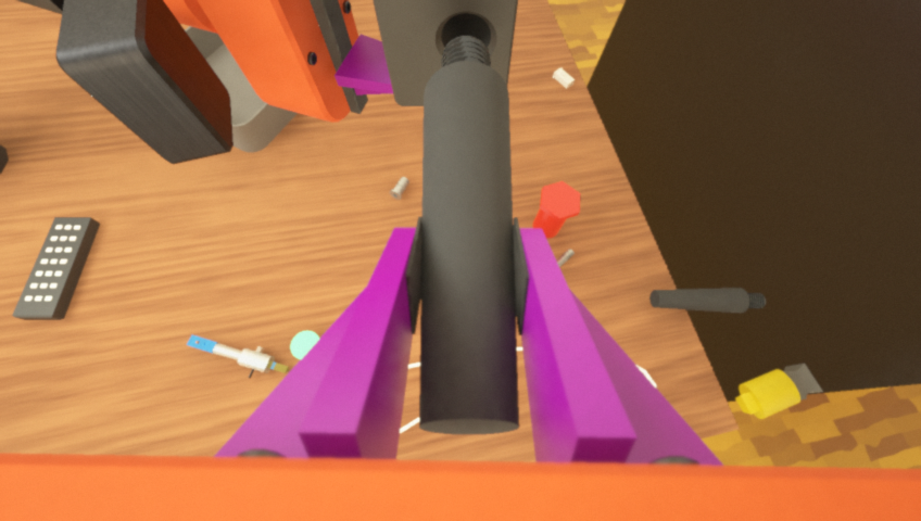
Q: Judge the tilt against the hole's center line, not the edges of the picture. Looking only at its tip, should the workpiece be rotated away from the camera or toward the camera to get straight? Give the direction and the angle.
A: Toward the camera, 9°
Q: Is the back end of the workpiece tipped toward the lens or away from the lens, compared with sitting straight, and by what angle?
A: Toward the lens, 9°
